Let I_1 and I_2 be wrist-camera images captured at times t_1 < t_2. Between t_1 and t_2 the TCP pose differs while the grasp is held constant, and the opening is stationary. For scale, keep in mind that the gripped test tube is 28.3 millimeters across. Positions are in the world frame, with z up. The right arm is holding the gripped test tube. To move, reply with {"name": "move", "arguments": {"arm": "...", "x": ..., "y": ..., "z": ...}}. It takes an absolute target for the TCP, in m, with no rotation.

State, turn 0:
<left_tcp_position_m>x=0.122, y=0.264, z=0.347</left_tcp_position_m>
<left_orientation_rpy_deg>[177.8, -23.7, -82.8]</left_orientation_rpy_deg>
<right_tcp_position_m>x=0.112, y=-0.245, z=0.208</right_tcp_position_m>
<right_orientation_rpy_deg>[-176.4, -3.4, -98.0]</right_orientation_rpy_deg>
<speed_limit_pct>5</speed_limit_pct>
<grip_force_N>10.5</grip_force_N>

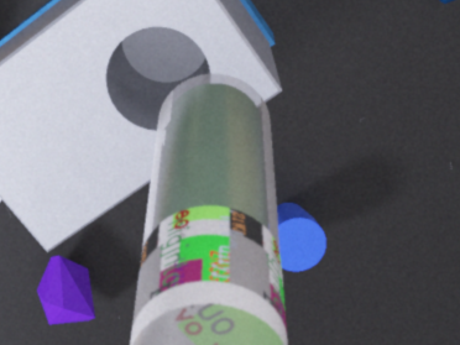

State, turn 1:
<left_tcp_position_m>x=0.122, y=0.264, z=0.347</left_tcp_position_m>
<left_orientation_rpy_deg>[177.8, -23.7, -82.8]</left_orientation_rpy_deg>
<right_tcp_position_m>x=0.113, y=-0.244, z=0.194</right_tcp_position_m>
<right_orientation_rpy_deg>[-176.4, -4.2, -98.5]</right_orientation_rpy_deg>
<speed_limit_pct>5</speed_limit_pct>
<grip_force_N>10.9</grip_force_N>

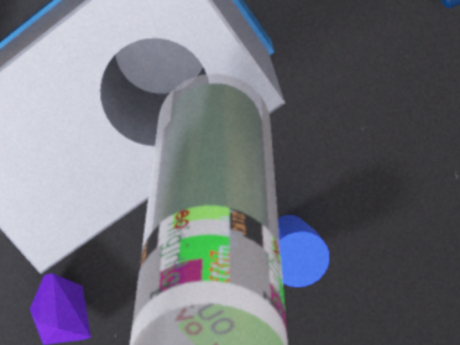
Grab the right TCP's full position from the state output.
x=0.113, y=-0.244, z=0.194

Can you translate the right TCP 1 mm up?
{"name": "move", "arguments": {"arm": "right", "x": 0.113, "y": -0.244, "z": 0.195}}
